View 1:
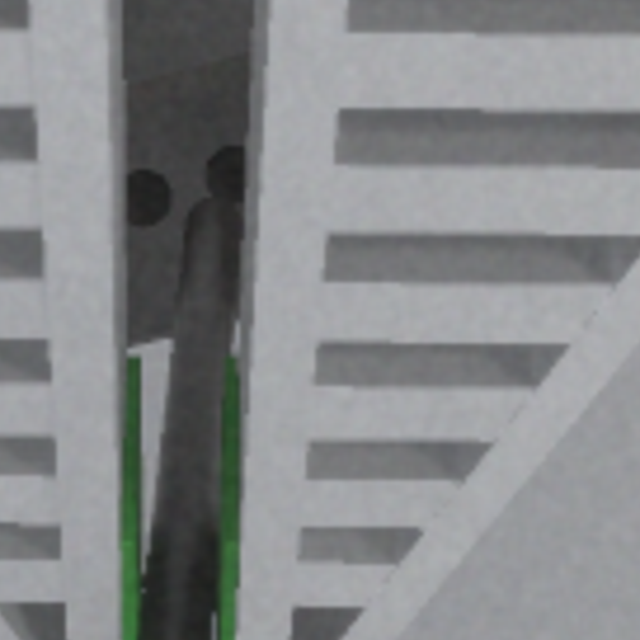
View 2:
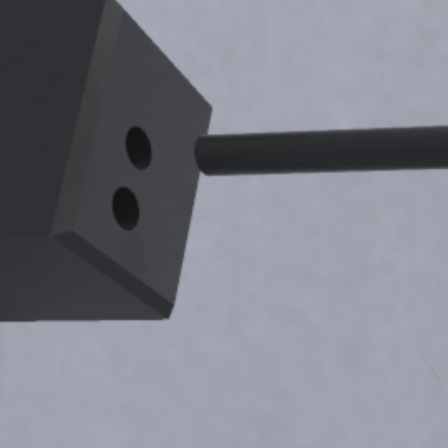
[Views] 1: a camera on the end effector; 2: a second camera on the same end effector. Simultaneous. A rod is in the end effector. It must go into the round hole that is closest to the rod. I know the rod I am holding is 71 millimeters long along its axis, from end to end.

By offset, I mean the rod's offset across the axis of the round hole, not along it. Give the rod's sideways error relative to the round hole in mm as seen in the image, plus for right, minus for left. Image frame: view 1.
-2 mm
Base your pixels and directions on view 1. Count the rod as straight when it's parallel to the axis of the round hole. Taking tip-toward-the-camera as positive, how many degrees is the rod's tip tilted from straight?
-2.3 degrees
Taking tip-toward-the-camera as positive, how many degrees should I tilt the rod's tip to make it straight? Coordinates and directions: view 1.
2.3 degrees
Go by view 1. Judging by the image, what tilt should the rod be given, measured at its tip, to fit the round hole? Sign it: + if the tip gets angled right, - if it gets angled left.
-2.5°
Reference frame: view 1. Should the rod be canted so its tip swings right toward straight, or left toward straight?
Left
